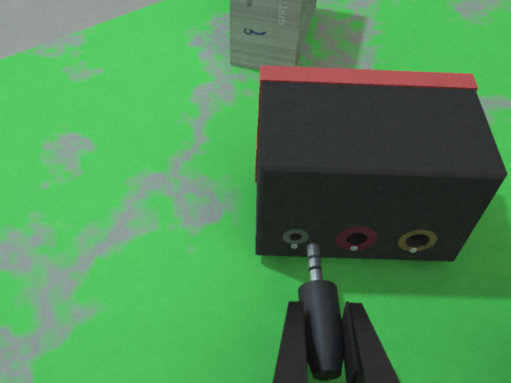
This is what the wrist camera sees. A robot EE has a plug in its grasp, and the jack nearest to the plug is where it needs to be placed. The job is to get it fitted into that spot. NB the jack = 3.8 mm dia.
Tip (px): [312, 245]
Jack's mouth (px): [295, 236]
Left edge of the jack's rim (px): [289, 237]
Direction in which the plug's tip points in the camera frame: [-0.03, -0.78, 0.63]
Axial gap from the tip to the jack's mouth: 0.45 cm
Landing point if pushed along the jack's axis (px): [311, 232]
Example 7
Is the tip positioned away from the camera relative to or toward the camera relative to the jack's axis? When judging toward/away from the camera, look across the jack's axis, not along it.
Toward
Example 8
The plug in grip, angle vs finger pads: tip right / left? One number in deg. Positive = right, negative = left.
-2
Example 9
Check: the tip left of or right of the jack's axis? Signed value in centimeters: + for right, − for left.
0.47
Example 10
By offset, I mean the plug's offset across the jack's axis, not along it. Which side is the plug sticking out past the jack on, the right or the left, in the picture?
right
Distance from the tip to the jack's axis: 0.51 cm
